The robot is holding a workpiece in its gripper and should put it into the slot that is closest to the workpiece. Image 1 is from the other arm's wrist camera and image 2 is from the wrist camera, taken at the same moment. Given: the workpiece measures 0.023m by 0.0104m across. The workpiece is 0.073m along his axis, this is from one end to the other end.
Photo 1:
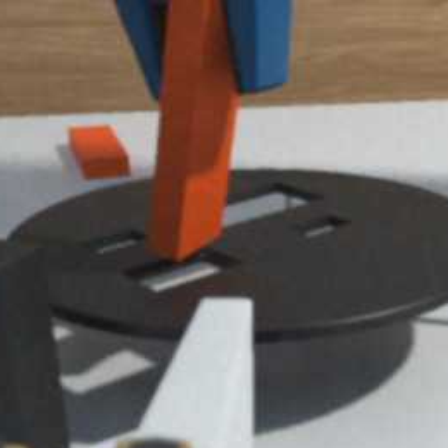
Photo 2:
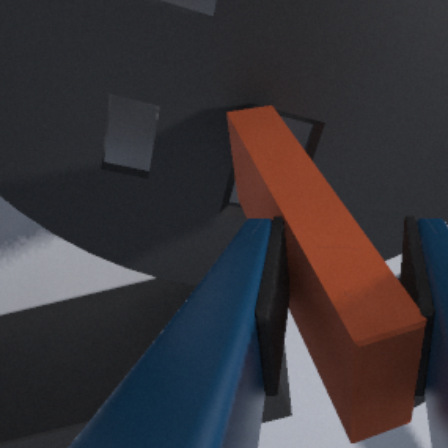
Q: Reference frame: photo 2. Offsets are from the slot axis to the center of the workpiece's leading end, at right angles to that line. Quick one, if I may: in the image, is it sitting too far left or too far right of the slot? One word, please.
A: left
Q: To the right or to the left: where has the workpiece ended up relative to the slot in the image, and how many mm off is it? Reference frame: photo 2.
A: To the left, 3.7 mm
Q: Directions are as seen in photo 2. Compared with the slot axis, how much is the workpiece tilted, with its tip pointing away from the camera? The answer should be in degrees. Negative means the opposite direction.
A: -2
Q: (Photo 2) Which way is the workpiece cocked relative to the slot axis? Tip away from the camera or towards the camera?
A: Towards
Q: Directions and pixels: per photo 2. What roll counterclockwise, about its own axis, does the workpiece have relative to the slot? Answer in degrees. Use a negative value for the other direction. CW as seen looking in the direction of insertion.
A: +19
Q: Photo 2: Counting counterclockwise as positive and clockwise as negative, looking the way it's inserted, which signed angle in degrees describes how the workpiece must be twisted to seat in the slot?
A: -19°
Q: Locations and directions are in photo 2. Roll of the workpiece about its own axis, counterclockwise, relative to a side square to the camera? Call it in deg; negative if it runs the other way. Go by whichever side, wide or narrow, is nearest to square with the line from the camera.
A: -21
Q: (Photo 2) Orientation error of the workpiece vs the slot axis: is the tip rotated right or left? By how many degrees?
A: Left, 13 deg
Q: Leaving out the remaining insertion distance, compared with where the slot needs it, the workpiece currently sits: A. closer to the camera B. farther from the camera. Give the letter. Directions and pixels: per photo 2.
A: A
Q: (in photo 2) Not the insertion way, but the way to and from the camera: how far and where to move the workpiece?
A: 7.3 mm farther from the camera
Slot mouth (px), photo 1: [181, 267]
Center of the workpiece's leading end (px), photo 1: [184, 243]
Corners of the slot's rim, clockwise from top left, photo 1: [126, 272], [203, 249], [236, 262], [158, 286]
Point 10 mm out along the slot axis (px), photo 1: [179, 233]
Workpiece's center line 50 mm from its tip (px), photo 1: [203, 75]
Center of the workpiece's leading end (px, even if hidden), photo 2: [253, 152]
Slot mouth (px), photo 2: [270, 170]
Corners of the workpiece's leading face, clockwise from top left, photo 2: [228, 113], [269, 106], [275, 187], [239, 195]
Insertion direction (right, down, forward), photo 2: [-0.16, -0.58, 0.79]
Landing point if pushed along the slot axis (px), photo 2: [253, 144]
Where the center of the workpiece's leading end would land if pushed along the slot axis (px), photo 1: [185, 257]
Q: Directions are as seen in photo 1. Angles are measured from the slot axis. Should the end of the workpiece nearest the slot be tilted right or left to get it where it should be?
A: right
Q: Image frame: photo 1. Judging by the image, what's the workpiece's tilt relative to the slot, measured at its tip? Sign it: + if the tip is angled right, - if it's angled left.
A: -9°
